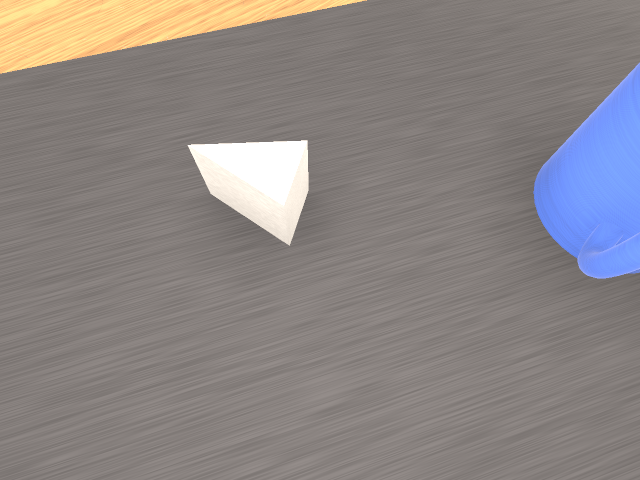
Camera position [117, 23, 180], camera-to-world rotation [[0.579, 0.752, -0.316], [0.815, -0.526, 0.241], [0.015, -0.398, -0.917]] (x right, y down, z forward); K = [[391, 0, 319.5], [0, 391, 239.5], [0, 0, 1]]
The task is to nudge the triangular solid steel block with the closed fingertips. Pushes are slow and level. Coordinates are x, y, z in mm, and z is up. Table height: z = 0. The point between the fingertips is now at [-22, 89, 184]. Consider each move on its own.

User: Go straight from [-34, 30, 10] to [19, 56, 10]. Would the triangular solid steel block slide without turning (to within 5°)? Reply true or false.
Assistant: false

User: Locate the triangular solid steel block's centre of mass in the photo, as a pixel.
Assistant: [264, 188]

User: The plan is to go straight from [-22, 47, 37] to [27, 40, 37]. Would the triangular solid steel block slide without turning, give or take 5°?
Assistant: No.

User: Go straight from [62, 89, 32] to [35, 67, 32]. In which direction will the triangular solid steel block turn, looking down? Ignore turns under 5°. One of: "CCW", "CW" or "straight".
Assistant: straight
